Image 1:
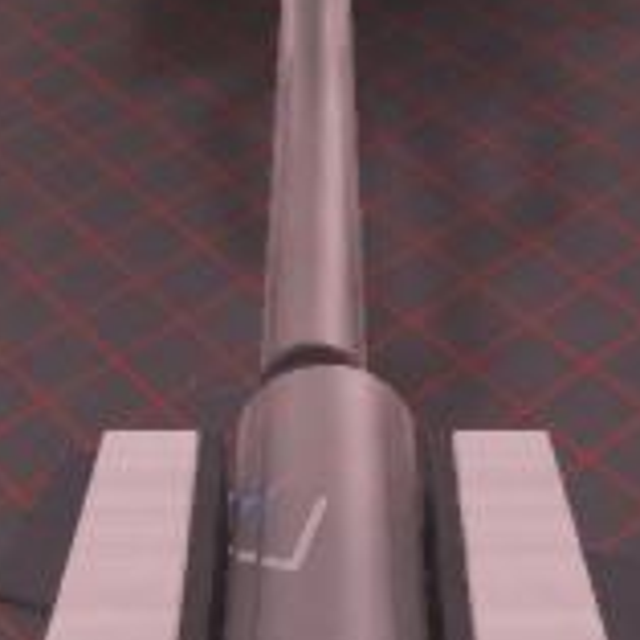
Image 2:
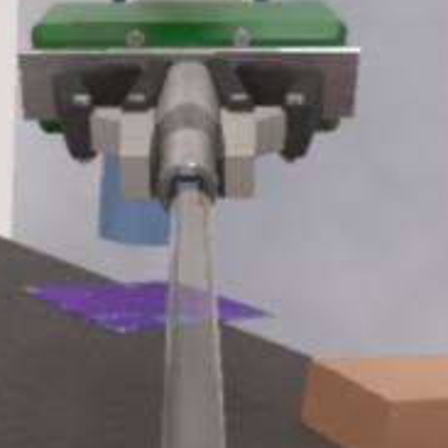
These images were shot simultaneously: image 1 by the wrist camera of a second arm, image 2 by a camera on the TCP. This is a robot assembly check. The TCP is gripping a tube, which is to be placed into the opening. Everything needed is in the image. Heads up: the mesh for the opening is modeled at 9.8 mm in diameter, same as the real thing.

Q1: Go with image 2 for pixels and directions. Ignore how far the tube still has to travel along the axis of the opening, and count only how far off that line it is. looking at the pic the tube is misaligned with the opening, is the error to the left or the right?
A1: to the right

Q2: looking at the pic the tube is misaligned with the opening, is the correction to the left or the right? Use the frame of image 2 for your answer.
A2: to the left

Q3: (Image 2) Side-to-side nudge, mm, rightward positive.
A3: -1.0 mm

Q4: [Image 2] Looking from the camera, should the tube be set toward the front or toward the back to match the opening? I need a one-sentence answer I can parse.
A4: It should be set toward the front.

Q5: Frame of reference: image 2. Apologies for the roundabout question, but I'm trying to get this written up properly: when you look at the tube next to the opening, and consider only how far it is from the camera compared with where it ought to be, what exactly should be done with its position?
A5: Move it closer to the camera
